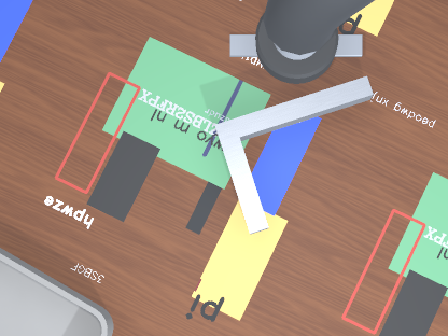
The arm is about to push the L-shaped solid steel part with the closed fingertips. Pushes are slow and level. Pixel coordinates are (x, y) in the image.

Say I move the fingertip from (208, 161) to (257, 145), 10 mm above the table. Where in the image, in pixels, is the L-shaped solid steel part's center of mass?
(275, 139)

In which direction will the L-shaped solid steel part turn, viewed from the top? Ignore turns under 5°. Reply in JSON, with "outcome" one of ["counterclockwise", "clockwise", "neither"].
{"outcome": "neither"}
